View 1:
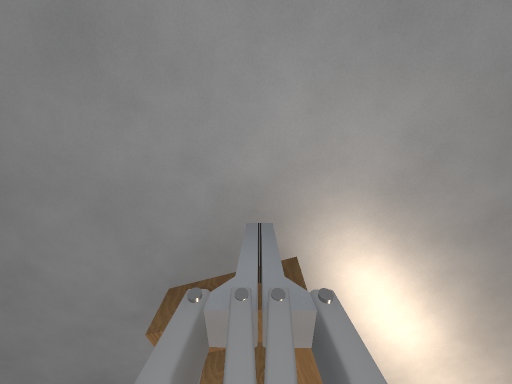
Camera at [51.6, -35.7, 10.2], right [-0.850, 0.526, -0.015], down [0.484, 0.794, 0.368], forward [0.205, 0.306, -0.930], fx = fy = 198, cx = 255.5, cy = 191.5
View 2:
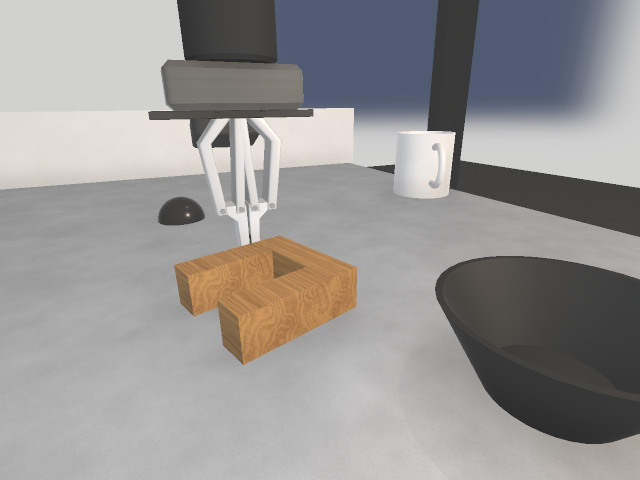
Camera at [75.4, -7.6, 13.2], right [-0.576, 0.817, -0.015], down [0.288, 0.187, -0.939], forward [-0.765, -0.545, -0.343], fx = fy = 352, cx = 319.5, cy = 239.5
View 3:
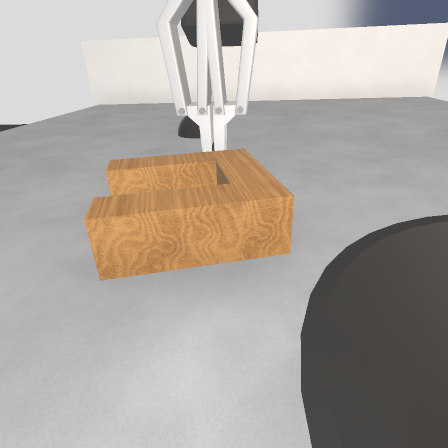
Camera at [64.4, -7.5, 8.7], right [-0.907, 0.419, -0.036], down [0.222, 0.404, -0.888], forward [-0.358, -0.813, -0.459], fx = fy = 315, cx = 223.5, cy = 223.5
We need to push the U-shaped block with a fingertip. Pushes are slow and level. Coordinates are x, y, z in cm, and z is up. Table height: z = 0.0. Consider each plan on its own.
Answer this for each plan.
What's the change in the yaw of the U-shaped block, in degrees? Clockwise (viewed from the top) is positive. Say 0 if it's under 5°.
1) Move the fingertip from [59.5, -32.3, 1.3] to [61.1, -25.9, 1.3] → -18
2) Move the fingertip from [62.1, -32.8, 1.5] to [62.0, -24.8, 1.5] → -28
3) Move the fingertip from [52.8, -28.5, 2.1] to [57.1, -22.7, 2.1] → 22
